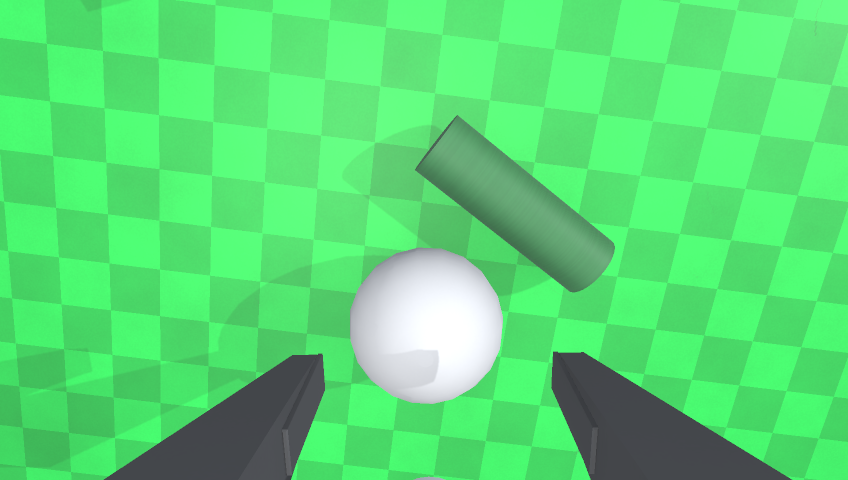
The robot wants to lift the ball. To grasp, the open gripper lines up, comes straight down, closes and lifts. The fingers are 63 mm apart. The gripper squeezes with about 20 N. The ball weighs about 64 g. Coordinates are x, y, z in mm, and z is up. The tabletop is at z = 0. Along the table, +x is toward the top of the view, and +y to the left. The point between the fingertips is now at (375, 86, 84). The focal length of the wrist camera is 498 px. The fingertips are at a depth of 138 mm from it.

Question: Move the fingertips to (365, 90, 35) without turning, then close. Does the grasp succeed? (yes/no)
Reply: yes
